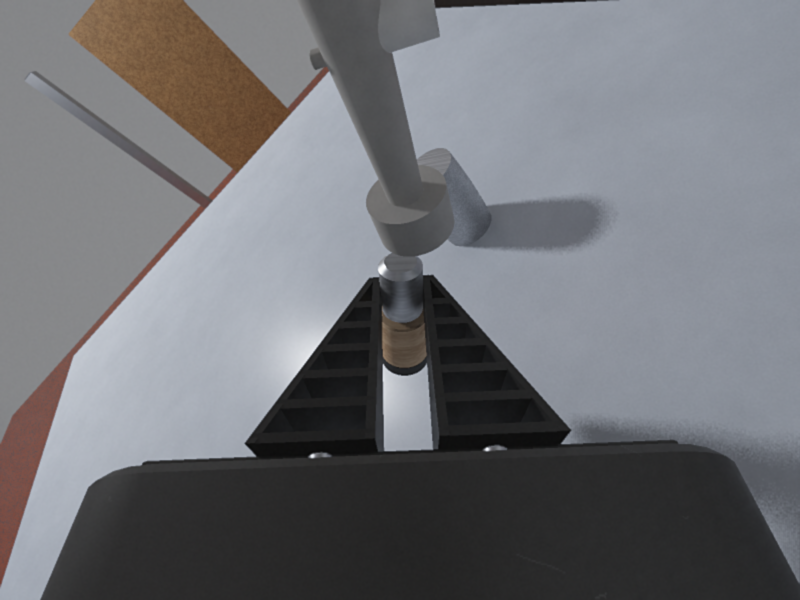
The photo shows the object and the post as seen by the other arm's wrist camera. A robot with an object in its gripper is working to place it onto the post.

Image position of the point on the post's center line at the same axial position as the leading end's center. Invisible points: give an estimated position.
(398, 229)
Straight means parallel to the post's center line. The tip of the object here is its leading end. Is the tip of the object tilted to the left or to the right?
The tip is tilted to the right.
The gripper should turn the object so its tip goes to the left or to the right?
So the tip goes to the left.
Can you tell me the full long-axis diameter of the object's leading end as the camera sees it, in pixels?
76 px
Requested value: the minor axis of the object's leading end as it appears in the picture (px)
53 px
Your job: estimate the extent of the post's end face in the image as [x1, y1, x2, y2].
[383, 251, 416, 272]
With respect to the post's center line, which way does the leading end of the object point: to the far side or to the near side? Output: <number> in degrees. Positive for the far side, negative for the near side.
9
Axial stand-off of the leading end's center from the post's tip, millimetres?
12 mm
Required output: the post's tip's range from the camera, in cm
12.3 cm
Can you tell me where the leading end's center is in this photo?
(416, 227)
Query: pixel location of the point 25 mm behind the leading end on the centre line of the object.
(391, 153)
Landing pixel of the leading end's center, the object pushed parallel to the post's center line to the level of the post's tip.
(417, 259)
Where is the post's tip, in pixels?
(400, 261)
